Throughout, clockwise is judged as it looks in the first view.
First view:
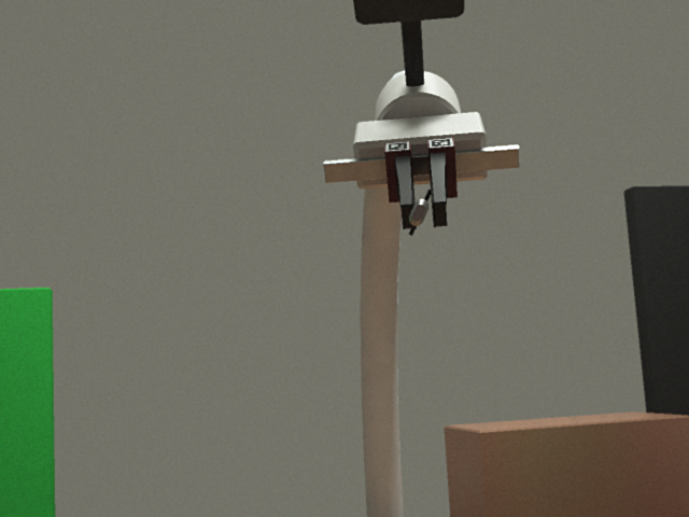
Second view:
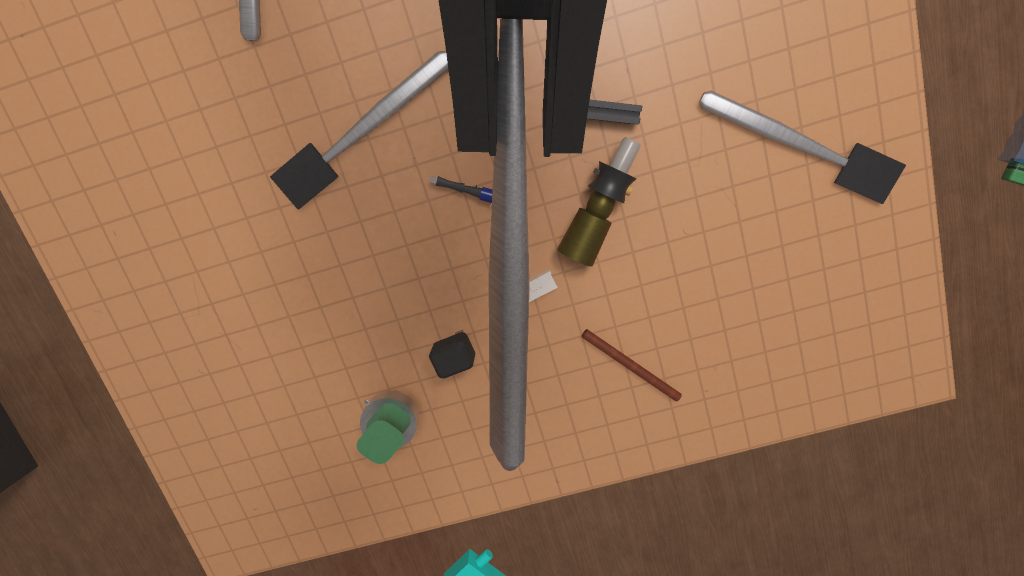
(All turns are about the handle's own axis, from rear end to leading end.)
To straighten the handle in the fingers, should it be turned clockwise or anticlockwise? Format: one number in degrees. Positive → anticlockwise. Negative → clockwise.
+28
